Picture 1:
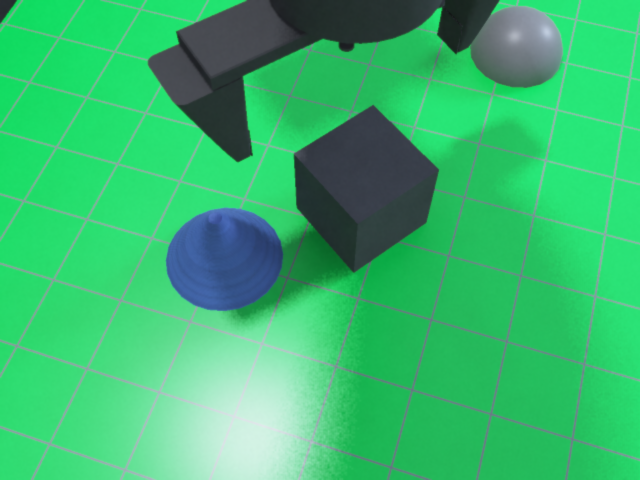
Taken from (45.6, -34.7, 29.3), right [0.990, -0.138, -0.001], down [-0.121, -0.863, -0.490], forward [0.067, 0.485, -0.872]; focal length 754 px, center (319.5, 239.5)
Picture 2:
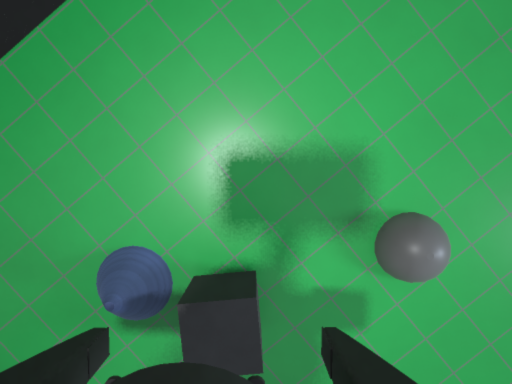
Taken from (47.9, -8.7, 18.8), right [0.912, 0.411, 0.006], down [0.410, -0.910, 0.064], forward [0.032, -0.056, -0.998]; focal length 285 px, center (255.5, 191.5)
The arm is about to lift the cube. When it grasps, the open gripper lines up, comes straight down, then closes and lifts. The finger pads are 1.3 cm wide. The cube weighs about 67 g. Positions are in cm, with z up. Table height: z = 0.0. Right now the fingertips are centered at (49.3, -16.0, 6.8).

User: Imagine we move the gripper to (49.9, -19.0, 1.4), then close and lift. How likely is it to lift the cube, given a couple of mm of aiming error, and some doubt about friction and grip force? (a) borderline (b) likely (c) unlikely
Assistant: b

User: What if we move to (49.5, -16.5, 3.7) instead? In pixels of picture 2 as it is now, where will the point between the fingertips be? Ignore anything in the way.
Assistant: (222, 315)

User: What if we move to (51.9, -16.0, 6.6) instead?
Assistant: (268, 360)
